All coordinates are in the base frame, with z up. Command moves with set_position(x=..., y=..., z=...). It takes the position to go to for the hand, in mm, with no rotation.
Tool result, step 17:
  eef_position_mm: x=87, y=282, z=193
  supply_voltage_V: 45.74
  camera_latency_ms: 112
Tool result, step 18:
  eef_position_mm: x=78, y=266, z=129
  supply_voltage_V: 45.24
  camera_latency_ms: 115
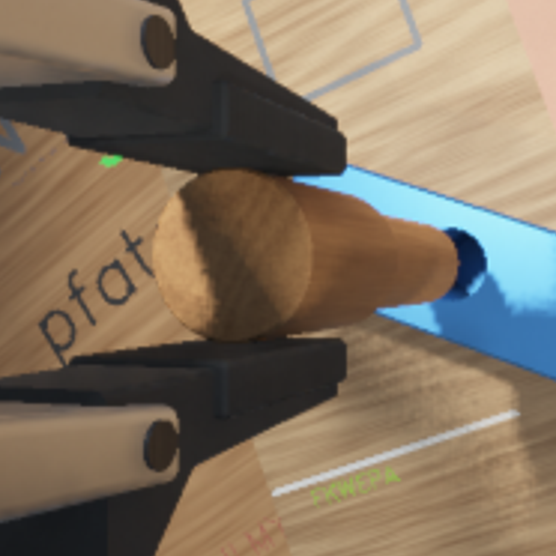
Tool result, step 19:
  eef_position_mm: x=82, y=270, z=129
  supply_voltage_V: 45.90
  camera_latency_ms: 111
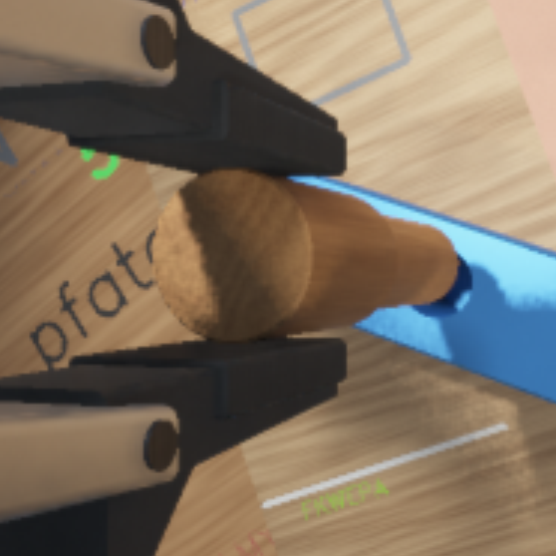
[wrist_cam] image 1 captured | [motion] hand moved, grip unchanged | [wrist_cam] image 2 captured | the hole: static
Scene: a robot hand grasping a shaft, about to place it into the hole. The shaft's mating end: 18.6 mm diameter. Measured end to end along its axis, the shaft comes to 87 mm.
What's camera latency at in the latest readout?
111 ms

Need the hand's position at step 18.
x=78, y=266, z=129

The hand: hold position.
set_position(x=82, y=270, z=129)
